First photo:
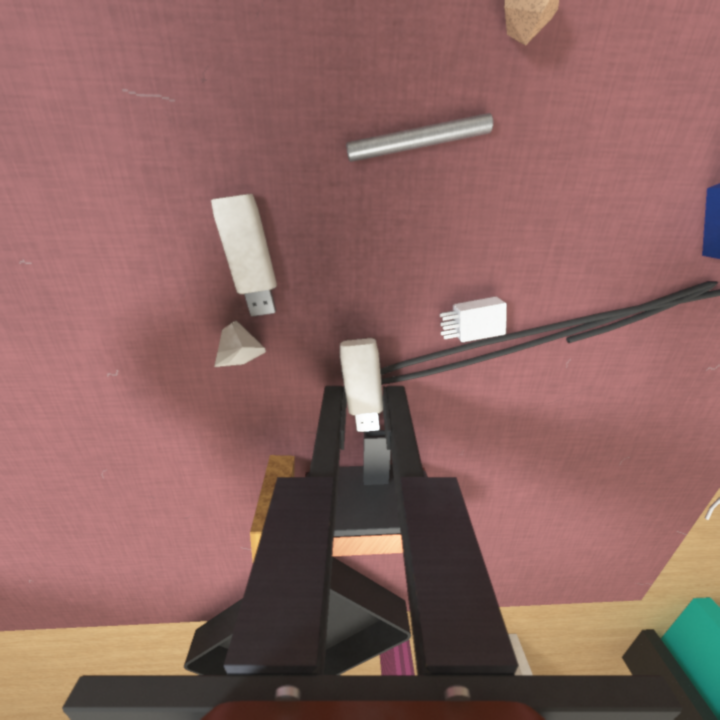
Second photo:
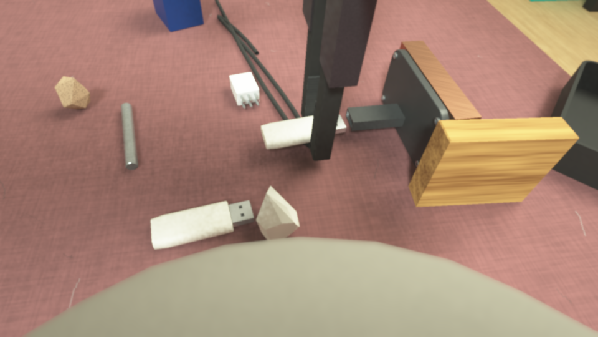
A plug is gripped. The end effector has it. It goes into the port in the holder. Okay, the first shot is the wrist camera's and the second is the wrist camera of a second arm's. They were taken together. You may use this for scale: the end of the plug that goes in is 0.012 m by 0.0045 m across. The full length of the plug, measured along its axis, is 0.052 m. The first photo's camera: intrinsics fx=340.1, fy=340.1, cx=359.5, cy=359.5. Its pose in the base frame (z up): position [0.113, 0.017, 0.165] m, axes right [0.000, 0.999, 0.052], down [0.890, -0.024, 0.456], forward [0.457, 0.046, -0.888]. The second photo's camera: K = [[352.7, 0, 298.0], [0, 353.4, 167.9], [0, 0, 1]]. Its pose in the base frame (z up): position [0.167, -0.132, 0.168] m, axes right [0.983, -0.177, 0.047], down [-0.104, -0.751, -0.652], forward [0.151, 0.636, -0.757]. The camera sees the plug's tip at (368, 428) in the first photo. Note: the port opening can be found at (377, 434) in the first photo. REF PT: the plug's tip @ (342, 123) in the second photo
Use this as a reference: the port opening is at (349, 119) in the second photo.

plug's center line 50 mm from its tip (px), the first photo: (358, 346)
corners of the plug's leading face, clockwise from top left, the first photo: (357, 426), (378, 424), (379, 429), (357, 431)
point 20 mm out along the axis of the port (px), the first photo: (377, 405)
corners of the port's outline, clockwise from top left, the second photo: (347, 110), (352, 122), (351, 128), (346, 115)
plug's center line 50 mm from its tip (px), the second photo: (267, 136)
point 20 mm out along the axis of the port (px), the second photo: (320, 121)
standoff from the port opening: 6.2 mm
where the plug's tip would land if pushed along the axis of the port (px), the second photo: (352, 122)
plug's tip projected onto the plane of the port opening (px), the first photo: (368, 436)
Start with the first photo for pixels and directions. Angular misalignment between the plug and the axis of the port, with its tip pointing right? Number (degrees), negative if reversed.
6
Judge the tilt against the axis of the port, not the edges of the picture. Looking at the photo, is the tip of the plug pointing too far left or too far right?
It's pointing too far right.
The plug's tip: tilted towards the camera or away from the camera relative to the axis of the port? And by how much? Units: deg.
0 deg
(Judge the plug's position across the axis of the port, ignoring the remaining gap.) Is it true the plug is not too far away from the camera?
Yes
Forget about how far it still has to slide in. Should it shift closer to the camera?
No
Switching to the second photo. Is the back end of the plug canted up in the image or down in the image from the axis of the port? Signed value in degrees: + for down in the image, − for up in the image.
5
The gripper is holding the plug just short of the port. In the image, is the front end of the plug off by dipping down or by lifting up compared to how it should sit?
up
